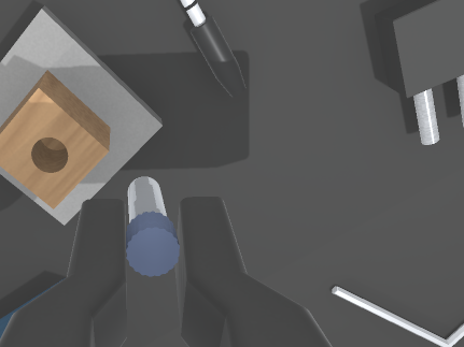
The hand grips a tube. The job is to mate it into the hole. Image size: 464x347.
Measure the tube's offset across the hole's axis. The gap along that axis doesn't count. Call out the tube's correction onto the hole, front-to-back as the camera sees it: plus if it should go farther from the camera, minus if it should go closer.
-6.1 mm

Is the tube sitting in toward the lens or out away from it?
out

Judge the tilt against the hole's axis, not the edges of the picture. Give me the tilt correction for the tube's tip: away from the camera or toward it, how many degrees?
Toward the camera, 6.2°

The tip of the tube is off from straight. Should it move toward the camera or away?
toward

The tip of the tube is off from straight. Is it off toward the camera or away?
away

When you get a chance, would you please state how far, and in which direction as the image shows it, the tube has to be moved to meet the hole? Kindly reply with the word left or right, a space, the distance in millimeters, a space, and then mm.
left 26.6 mm

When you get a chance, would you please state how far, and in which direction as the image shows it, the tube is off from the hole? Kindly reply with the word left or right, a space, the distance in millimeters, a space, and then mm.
right 26.6 mm
